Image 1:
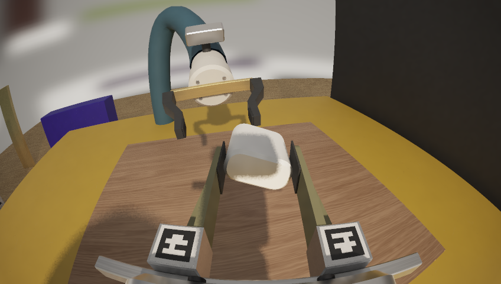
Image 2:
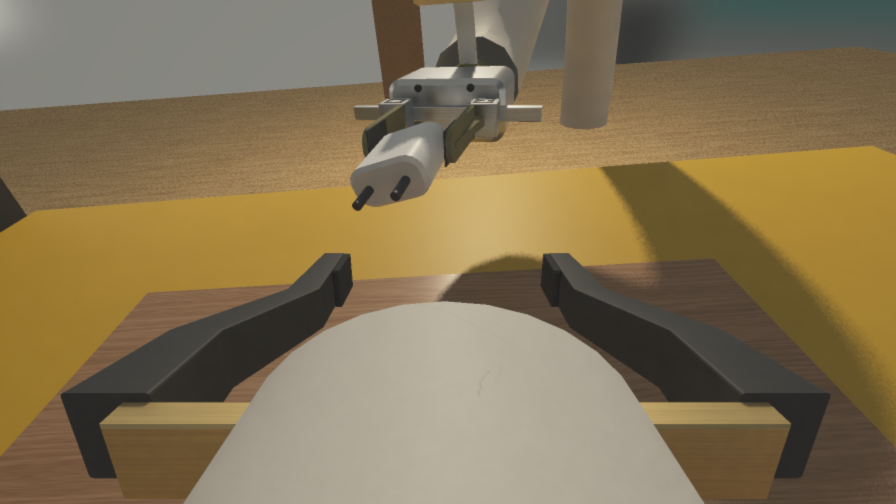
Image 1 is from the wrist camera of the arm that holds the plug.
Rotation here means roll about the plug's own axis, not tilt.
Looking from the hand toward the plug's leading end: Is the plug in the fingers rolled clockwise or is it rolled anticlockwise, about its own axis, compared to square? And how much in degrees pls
17.7° clockwise
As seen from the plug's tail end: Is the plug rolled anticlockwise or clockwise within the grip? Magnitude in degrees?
17.7° clockwise
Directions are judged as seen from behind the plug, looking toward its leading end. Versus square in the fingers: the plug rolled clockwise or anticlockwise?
Clockwise
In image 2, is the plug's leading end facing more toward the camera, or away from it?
Toward
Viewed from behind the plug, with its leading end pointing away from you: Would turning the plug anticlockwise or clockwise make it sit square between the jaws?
Anticlockwise
